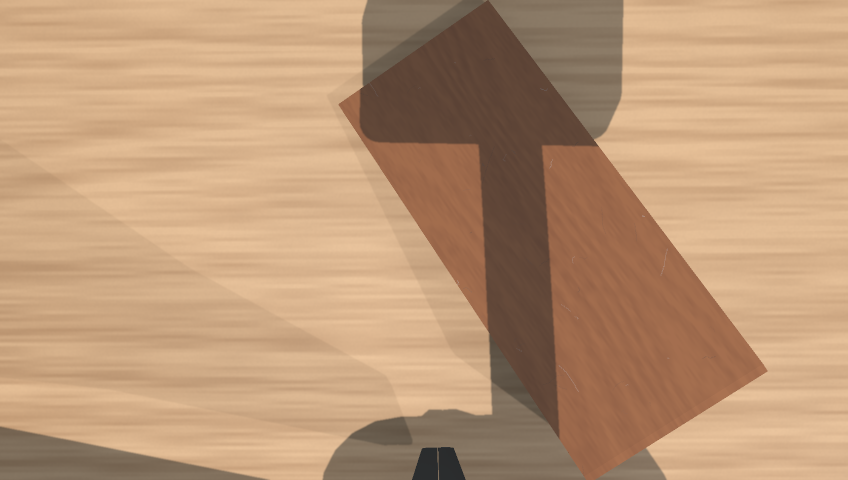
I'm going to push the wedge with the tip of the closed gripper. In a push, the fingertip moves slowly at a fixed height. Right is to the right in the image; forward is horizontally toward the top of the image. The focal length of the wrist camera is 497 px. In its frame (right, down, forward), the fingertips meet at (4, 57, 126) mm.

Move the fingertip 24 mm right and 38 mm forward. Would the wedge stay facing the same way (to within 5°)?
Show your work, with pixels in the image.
The push goes from (438, 465) to (535, 319).
In the image, it goes mostly up.
The center of mass is at (561, 272).
The push's line passes through the center of mass.
Pushing up, through the center of mass, slides it with almost no turn.
Answer: Yes
